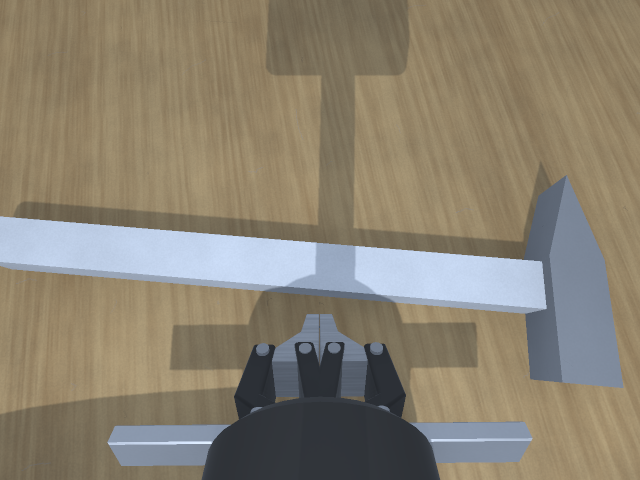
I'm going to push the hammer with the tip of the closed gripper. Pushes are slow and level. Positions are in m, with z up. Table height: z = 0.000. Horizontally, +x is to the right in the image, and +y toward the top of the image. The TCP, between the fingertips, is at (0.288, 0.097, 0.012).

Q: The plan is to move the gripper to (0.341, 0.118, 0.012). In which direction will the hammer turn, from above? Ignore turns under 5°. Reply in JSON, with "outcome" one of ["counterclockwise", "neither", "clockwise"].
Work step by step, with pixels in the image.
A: The push goes from (319, 331) to (441, 282).
In the image, it goes mostly right.
The center of mass is at (515, 291).
The push's line passes above the center of mass.
Pushing right, above the center of mass, turns it clockwise.
Answer: {"outcome": "clockwise"}

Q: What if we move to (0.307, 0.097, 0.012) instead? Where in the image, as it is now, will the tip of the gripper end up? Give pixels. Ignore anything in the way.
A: (363, 331)

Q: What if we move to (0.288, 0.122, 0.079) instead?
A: (319, 216)

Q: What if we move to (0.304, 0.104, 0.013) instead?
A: (356, 315)

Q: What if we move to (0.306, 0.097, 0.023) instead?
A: (364, 329)

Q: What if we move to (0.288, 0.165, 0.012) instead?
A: (319, 184)
